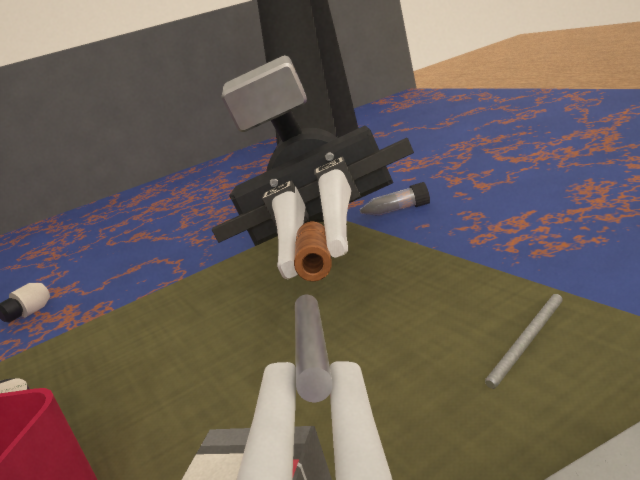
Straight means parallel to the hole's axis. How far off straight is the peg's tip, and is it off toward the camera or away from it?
7.6°, away from the camera
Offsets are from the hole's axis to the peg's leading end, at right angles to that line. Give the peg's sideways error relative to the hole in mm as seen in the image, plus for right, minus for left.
-2 mm
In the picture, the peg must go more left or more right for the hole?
More right
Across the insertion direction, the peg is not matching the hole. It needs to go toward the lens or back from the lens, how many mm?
Toward the lens, 1 mm.
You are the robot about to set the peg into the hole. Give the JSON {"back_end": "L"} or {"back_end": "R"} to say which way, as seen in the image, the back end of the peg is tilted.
{"back_end": "R"}
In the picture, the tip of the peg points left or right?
left
